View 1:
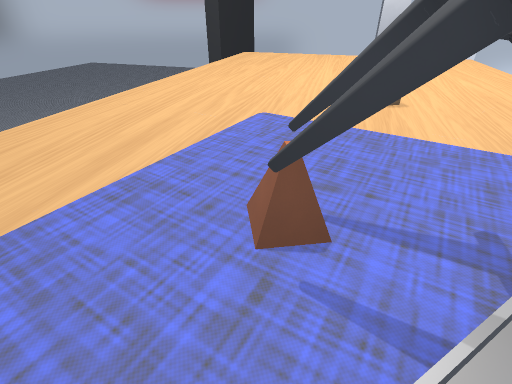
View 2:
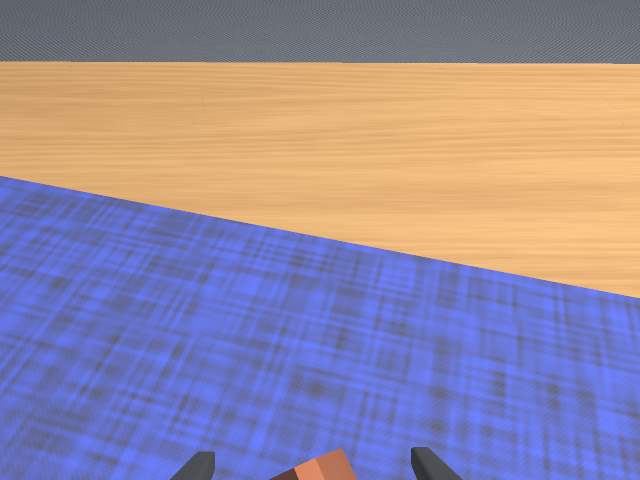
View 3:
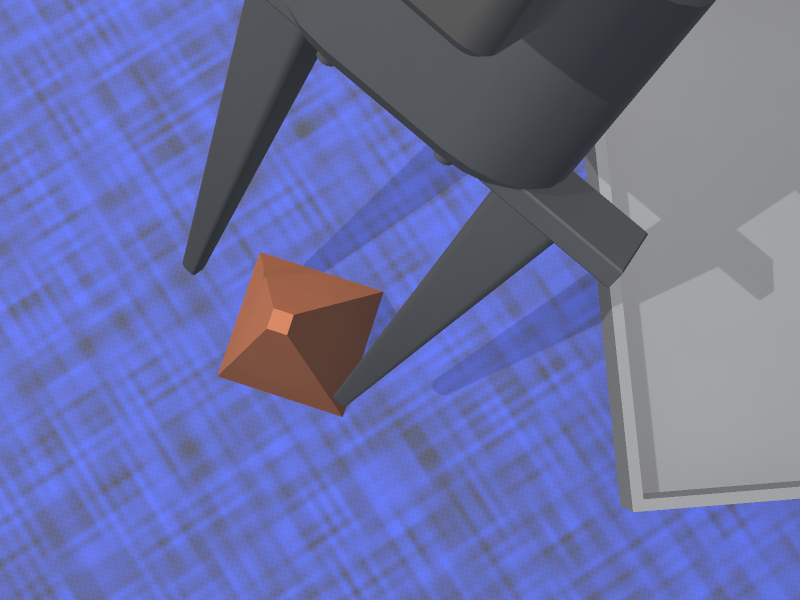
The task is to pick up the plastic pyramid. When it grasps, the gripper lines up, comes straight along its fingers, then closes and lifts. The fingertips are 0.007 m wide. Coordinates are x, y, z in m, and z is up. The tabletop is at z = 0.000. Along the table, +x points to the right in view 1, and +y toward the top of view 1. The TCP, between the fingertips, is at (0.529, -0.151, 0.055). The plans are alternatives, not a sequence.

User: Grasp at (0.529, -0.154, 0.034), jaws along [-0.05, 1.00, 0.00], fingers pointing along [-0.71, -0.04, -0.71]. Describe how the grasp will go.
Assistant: It's held firmly, and lifts cleanly.

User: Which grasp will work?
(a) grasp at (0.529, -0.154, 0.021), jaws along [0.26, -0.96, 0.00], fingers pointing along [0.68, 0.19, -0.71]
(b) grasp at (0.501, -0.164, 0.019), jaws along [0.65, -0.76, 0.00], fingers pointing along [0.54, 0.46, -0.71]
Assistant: (a)

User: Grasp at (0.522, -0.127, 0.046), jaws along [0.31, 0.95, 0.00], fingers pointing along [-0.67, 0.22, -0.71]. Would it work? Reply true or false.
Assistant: false

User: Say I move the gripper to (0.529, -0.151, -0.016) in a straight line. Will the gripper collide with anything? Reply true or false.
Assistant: true

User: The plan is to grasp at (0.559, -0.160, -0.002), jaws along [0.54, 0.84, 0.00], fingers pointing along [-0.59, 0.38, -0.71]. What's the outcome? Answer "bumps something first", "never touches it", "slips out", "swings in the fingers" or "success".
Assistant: bumps something first

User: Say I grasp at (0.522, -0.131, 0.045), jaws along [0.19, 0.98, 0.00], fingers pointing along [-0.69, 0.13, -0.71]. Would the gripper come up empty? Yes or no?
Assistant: Yes

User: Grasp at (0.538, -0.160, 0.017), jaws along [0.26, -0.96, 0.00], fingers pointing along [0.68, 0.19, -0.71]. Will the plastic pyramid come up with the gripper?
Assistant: Yes.

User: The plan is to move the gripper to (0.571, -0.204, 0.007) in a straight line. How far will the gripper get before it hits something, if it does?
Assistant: All the way

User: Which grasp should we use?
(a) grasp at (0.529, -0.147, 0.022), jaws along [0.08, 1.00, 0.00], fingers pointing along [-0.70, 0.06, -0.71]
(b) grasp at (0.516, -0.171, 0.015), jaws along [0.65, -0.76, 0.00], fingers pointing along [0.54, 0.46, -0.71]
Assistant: (a)
